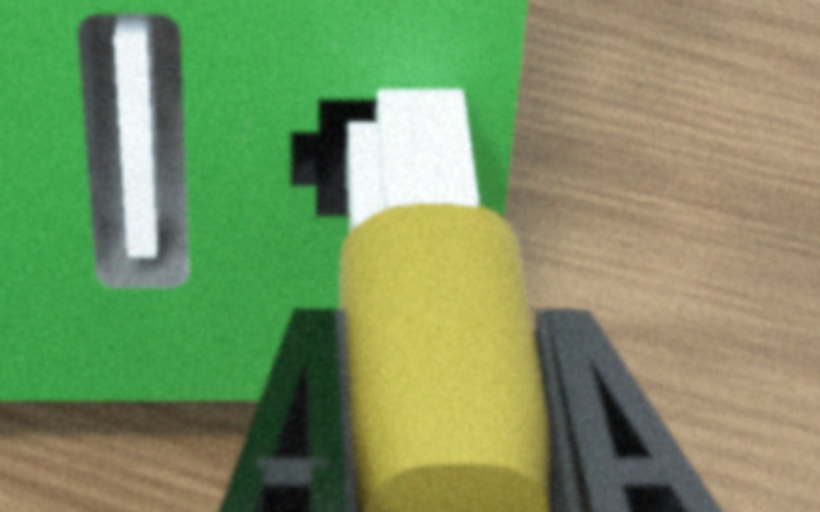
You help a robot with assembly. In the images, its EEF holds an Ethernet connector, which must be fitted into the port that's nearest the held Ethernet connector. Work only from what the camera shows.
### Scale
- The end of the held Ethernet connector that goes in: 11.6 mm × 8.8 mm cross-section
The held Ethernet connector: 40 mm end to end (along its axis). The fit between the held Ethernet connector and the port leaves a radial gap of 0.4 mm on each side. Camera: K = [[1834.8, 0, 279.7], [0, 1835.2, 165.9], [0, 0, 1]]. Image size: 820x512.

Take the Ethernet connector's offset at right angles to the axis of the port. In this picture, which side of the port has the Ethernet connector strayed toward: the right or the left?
It has strayed toward the right.
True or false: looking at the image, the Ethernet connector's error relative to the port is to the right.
True
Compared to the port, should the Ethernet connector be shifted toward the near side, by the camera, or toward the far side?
Toward the far side, 1.0 mm.
